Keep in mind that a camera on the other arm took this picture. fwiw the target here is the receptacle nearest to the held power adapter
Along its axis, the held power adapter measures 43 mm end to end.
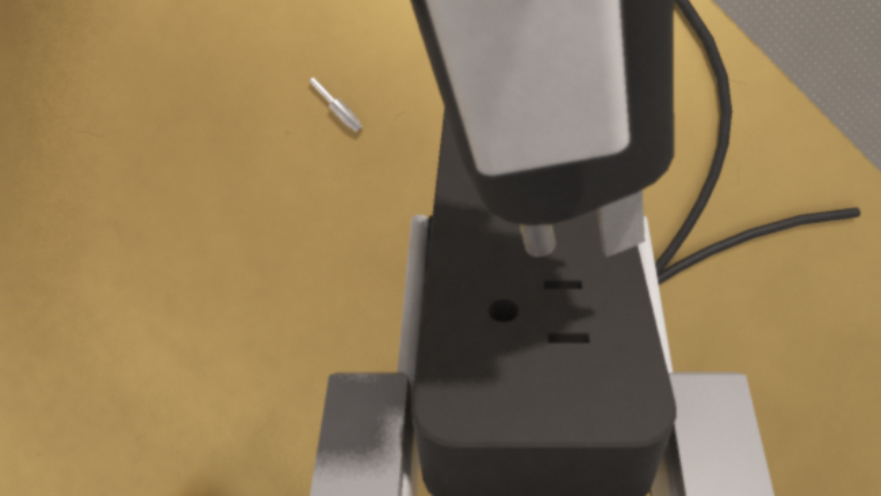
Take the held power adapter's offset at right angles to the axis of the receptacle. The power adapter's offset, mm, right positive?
5.2 mm

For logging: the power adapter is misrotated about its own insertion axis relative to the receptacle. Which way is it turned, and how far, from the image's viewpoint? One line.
counterclockwise 18 degrees

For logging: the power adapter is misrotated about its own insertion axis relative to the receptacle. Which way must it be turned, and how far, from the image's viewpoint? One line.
clockwise 18 degrees

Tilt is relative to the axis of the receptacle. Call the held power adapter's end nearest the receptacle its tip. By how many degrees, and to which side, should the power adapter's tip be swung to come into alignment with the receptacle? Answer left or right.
11 degrees, left

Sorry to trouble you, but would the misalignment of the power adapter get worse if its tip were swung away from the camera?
Yes
